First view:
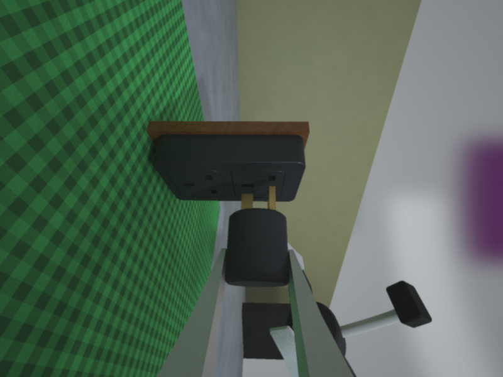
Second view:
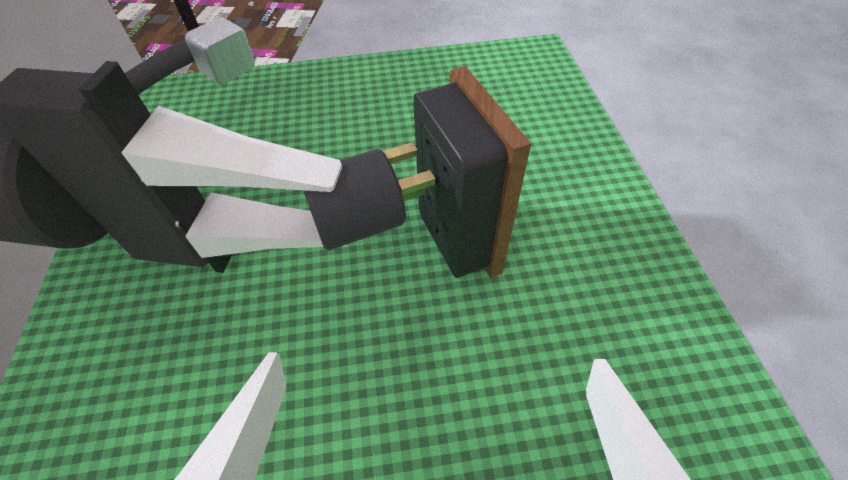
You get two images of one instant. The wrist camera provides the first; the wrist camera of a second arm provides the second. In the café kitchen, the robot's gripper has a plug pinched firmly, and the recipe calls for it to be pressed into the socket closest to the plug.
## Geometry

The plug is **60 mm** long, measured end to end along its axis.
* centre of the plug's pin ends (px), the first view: (257, 194)
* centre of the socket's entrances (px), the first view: (257, 185)
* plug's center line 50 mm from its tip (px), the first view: (257, 266)
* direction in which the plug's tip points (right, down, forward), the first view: [0.02, -0.89, 0.46]
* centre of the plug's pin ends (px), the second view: (425, 175)
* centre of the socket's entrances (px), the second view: (437, 171)
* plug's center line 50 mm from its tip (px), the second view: (331, 206)
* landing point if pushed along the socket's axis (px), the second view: (437, 171)
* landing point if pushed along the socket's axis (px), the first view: (258, 185)
